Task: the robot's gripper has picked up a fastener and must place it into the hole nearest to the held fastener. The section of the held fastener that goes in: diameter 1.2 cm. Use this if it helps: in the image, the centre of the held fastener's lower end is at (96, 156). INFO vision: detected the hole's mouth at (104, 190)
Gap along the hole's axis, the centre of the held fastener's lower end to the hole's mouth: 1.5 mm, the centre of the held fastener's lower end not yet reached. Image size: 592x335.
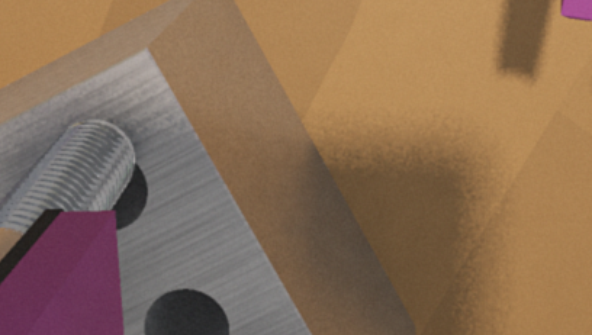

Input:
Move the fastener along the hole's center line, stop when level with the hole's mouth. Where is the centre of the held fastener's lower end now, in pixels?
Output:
(98, 153)
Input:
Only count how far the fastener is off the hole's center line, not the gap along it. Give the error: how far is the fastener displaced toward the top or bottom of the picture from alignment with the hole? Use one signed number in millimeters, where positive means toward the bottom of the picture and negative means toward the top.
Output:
-5.7 mm
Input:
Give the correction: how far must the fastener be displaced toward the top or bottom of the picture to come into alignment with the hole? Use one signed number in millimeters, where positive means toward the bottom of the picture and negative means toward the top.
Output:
+5.7 mm
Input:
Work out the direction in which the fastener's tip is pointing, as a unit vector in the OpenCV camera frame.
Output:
[0.02, -0.23, 0.97]
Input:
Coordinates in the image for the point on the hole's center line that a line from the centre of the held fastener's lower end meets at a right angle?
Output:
(101, 193)
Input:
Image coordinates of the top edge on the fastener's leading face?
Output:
(94, 118)
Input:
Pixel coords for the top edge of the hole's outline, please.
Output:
(102, 148)
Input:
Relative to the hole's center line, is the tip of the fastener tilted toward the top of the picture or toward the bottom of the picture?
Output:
up
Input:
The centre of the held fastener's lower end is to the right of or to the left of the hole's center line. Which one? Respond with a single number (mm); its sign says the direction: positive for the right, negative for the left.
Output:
-0.5
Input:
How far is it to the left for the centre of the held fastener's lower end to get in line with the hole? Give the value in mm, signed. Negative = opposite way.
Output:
-0.5
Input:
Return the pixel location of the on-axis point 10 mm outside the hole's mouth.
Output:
(86, 213)
